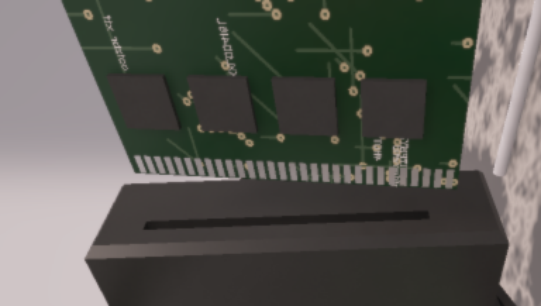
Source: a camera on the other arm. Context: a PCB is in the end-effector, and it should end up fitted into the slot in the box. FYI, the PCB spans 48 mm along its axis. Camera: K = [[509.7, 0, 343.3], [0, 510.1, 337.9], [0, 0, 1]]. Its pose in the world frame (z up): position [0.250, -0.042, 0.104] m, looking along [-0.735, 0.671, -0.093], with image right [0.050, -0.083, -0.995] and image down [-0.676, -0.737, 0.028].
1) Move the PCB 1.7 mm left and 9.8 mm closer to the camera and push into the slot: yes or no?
No. That move goes the wrong way. Swing the PCB's back end 3° farther from the camera, pivoting on its leading end. Twist it 11° counterclockwise, as seen from its back end. Shift the PCB 1.7 mm left and 9.8 mm farther from the camera. Then guide it straight in.
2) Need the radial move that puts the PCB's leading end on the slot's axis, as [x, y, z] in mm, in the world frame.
[-0.2, 9.6, 2.3]
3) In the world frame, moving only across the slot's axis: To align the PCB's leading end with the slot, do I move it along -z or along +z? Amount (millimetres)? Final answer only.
2.3 mm +z
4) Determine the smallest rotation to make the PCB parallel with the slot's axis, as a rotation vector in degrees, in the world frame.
[0, 1, 3]
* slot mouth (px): [286, 220]
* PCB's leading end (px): [289, 179]
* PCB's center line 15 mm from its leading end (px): [276, 99]
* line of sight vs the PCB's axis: 57°
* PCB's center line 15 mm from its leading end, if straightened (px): [278, 96]
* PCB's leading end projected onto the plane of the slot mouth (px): [297, 246]
